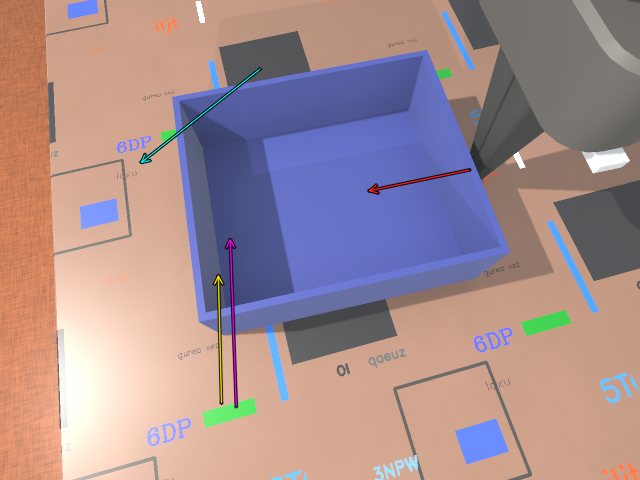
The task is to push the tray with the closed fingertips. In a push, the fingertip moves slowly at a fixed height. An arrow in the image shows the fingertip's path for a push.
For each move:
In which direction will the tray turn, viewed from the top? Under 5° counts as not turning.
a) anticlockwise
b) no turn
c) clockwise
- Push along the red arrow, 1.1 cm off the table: b
